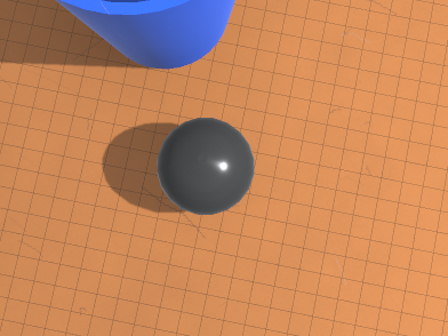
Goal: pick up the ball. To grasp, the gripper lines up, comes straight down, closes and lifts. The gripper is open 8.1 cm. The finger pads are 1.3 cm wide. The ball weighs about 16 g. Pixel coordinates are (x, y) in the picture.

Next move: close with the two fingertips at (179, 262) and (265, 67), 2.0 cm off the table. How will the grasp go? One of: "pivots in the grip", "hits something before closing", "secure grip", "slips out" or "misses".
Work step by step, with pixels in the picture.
Way in: clear.
The fingers overlap it by 1.7 cm from their tips.
Width at the pads: 3.6 cm
Once gripped, the pads press on it about 10° from head-on.
Weight: about 16 g
Center of mass: (205, 166), 0.6 cm horizontally from the middle of where it's gripped
The pads can hold that.
Answer: secure grip
